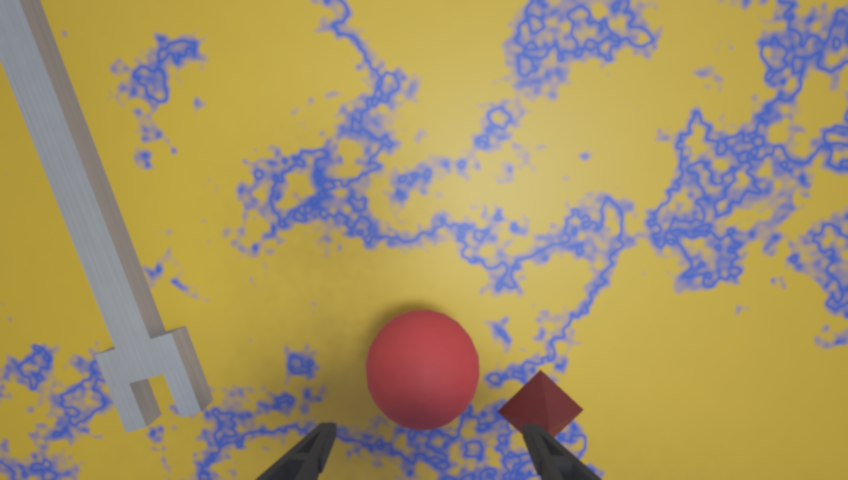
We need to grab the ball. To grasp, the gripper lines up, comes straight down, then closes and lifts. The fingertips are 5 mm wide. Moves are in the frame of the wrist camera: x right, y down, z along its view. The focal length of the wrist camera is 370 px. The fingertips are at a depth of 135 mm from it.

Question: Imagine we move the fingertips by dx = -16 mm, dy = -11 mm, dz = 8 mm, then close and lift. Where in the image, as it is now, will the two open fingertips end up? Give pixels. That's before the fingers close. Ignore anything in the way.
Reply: (301, 389) and (476, 390)

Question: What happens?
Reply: It slips out as the fingers close.
